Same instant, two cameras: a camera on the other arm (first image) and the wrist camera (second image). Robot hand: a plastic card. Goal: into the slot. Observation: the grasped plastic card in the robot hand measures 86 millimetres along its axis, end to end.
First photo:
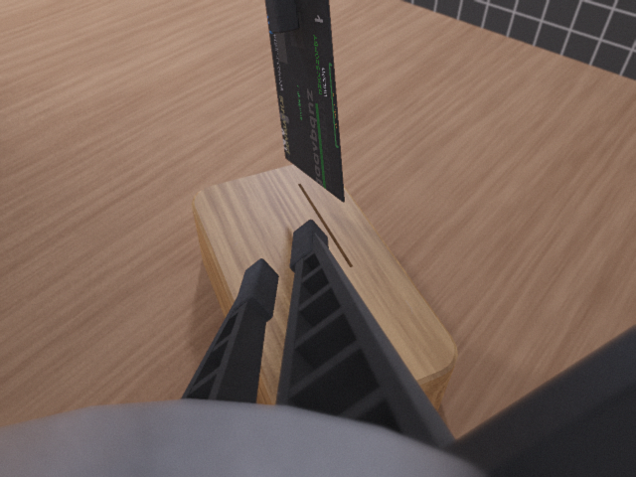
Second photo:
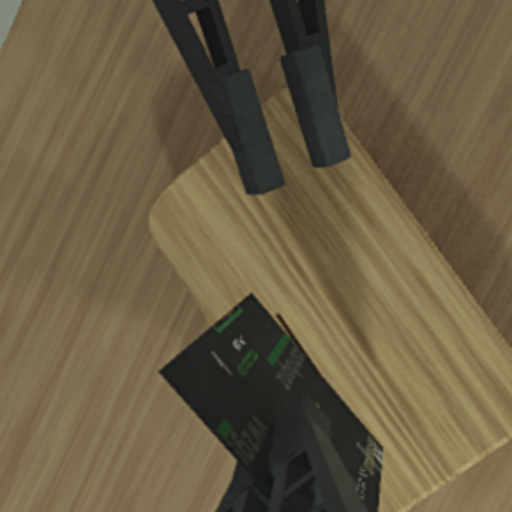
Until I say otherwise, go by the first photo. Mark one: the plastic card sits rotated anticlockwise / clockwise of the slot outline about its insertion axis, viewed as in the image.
anticlockwise
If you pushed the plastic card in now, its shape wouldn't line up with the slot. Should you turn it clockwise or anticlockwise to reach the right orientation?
Turn it clockwise.
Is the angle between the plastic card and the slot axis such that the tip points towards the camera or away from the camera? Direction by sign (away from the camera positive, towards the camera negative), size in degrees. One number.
-18
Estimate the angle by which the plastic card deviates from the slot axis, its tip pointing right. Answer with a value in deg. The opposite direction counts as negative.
7
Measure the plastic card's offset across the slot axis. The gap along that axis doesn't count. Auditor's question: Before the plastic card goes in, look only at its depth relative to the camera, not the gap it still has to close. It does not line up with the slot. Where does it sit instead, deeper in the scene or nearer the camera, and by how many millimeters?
Nearer the camera, 2 mm
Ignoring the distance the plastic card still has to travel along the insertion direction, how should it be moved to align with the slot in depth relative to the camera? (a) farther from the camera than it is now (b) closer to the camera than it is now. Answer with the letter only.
a
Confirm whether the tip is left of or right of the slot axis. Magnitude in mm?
Left, 5 mm
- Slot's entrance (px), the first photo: (323, 222)
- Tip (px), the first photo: (312, 178)
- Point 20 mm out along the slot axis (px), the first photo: (324, 187)
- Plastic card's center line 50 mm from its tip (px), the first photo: (297, 44)
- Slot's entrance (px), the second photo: (327, 387)
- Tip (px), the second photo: (317, 372)
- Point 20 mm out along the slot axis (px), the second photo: (308, 385)
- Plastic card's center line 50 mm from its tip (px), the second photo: (294, 428)
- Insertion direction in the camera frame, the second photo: [0.25, 0.00, 0.97]
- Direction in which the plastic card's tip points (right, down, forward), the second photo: [0.08, -0.27, 0.96]
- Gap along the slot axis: 26 mm
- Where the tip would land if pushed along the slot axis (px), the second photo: (342, 375)
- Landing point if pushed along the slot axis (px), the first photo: (311, 226)
